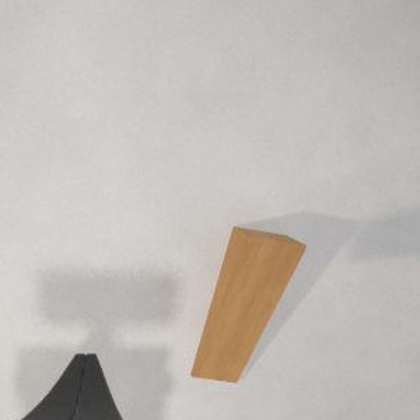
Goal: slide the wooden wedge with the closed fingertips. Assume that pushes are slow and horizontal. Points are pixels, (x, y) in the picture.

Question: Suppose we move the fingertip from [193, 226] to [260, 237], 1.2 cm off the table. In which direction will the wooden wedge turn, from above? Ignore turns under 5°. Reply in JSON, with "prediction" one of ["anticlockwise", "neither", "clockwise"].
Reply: {"prediction": "clockwise"}

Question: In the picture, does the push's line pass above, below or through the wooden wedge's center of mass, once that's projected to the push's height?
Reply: Above it

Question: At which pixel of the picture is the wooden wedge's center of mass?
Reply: [244, 296]

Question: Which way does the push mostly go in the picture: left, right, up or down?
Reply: right
